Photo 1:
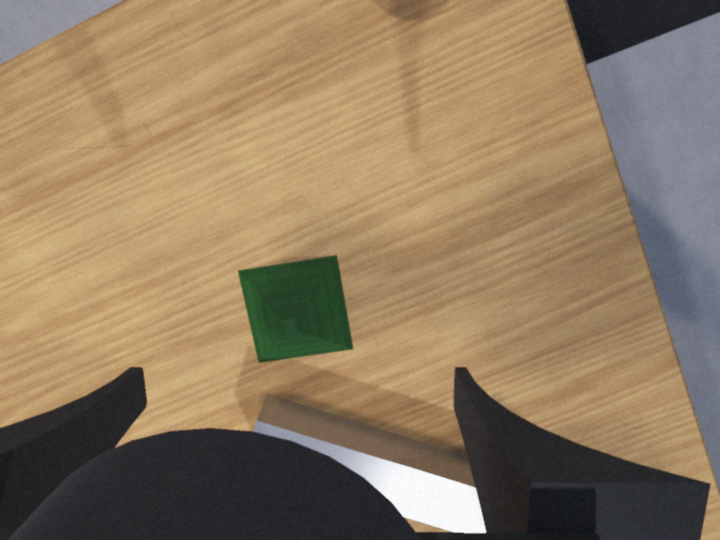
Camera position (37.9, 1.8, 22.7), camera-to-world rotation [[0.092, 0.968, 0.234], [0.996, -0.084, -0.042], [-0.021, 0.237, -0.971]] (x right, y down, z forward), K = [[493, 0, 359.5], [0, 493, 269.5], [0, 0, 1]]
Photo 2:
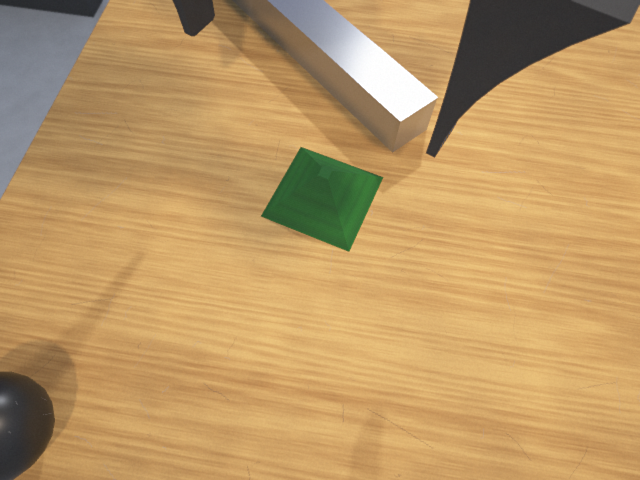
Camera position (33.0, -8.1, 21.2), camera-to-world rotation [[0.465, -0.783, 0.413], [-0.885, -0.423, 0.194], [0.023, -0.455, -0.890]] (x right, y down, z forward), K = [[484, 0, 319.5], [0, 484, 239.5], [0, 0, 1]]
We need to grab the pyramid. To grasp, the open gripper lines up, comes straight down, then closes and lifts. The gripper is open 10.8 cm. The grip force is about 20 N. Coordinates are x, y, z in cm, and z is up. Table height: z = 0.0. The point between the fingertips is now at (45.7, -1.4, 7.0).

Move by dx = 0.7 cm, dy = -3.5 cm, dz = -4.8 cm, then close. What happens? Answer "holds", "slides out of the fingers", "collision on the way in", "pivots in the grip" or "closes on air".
closes on air
